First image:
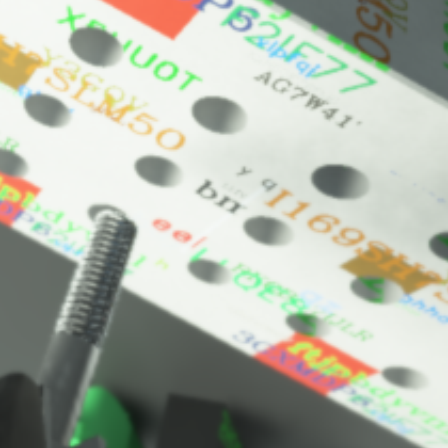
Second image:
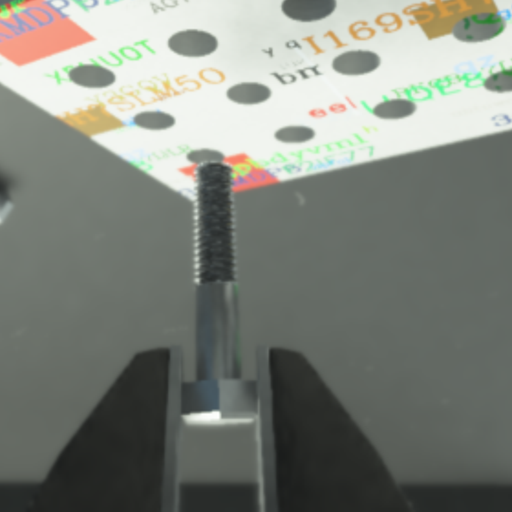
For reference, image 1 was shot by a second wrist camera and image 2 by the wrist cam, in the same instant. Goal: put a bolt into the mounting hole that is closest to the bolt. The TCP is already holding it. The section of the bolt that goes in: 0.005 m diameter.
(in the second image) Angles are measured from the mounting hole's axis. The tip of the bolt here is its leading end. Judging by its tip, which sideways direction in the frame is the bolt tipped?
Left
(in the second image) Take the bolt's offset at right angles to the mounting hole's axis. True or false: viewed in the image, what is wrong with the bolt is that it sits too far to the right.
False
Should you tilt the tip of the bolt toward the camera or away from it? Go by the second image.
away
